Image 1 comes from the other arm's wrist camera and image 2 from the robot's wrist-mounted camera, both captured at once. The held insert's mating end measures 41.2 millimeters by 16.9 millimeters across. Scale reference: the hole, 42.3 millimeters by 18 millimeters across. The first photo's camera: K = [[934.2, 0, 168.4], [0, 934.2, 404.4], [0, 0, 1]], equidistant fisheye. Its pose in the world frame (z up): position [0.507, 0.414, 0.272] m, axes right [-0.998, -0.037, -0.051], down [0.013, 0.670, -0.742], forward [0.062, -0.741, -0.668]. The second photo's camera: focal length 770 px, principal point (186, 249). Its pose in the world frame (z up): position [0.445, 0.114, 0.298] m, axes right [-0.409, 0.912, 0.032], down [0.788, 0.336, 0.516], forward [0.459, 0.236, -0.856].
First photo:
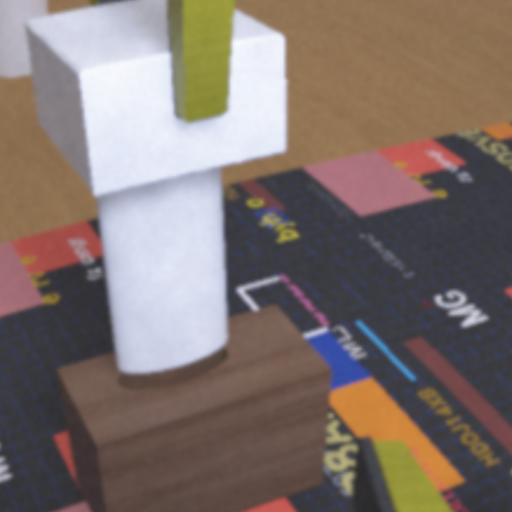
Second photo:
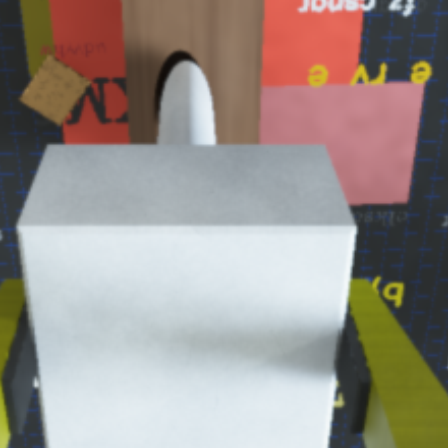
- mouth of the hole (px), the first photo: (173, 366)
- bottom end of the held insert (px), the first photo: (173, 354)
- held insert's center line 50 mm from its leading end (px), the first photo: (163, 230)
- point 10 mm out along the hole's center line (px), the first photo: (172, 344)
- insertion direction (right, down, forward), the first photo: [0.05, 0.74, 0.67]
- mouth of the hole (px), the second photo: (181, 113)
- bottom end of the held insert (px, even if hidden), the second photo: (186, 122)
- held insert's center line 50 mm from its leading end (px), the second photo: (186, 194)
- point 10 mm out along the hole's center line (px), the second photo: (181, 125)
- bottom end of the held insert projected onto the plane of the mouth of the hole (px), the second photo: (185, 114)
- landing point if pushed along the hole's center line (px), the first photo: (174, 369)
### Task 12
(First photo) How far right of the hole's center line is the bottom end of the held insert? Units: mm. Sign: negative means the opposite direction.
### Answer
0.2
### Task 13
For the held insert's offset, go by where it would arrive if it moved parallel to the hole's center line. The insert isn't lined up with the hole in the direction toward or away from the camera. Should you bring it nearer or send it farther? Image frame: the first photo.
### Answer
Farther
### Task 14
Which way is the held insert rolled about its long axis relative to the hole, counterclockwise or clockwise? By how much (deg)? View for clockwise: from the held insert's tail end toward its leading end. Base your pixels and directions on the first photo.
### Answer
clockwise, 1°
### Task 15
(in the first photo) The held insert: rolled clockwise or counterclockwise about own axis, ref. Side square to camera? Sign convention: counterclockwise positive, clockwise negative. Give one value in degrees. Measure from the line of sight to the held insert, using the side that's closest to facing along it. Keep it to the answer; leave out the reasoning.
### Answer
19
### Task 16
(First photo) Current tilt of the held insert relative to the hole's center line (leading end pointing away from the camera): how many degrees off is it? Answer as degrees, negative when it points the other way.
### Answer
-2
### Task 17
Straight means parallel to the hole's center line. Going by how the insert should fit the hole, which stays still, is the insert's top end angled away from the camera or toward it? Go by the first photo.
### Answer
The top end is angled 2 degrees away from the camera.
